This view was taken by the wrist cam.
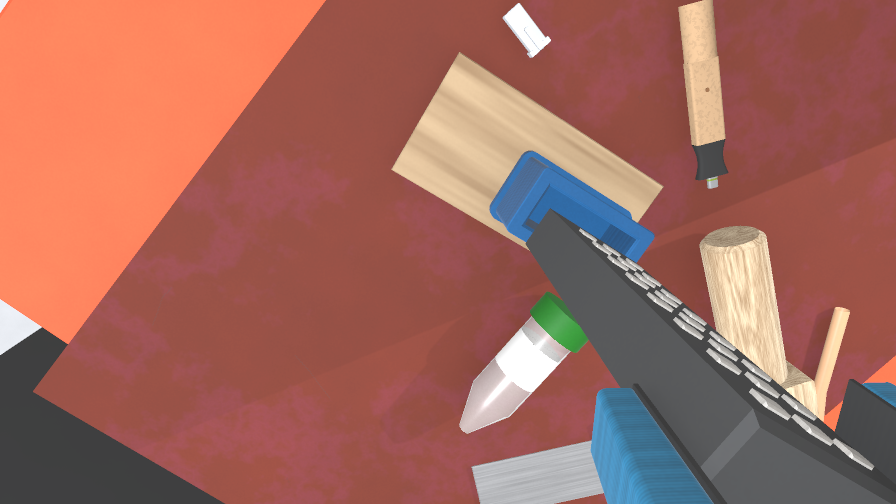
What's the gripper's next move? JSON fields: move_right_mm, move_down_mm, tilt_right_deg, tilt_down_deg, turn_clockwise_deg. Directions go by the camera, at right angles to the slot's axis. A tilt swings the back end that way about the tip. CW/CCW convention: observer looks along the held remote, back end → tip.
{"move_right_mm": 3.3, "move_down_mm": -3.8, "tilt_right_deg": 0, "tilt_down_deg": -1, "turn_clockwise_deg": -1}
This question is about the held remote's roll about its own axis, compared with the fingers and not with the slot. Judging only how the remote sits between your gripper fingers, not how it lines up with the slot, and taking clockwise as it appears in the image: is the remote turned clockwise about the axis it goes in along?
Yes
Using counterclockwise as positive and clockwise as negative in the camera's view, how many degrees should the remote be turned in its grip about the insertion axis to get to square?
+31°
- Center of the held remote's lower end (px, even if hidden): (580, 251)
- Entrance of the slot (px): (582, 232)
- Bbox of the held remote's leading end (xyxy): [530, 212, 628, 288]
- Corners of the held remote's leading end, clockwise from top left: (549, 212), (628, 262), (608, 288), (530, 241)
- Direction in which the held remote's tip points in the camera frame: [-0.06, -0.32, 0.95]
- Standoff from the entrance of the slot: 9.3 mm
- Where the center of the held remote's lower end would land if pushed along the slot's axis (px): (571, 243)
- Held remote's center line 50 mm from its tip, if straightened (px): (641, 315)
